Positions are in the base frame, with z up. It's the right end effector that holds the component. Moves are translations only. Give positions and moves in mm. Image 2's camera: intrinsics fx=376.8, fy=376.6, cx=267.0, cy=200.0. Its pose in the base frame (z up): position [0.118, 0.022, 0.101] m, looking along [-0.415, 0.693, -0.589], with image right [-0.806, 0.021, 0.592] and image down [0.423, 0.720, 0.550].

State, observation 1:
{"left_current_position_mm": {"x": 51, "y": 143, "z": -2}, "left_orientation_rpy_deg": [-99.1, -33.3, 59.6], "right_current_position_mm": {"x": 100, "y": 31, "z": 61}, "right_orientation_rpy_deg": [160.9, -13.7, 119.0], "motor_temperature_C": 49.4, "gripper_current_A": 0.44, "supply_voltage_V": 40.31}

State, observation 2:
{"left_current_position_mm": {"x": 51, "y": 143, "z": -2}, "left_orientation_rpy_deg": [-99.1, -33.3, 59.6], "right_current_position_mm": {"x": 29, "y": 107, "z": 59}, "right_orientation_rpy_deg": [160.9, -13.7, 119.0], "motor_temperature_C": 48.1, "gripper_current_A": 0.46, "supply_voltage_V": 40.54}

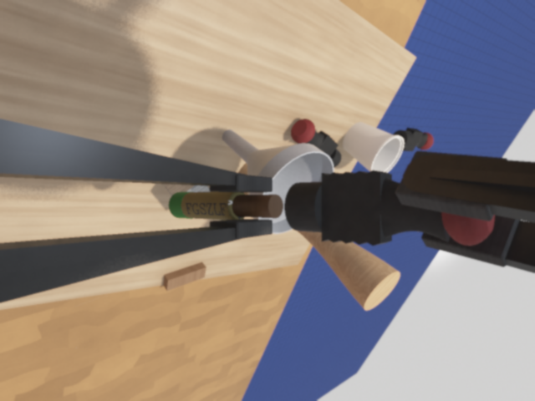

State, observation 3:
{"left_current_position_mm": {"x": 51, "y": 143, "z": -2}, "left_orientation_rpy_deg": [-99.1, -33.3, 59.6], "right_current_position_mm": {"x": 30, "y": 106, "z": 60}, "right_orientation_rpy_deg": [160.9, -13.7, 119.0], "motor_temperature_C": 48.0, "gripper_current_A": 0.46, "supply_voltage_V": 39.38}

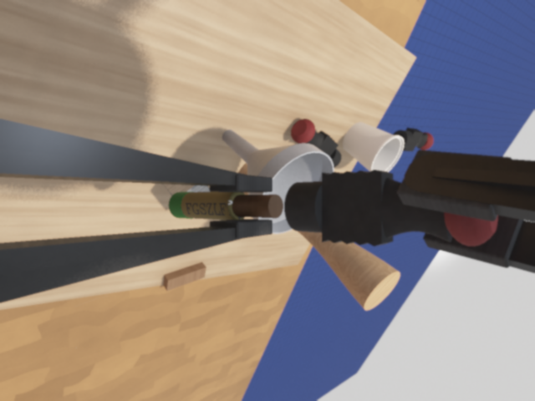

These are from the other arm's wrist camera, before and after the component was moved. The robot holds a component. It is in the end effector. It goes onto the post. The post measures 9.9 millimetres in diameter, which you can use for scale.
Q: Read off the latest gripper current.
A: 0.46 A
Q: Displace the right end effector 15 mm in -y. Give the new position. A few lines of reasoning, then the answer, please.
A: Now at {"x": 30, "y": 106, "z": 60}
Move by {"x": 0, "y": -15, "z": 0}
x: 30 + 0 = 30
y: 106 - 15 = 91
z: 60 + 0 = 60
Answer: {"x": 30, "y": 91, "z": 60}
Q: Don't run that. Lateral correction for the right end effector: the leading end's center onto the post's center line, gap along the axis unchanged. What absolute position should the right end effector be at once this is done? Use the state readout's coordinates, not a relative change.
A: {"x": 30, "y": 106, "z": 60}
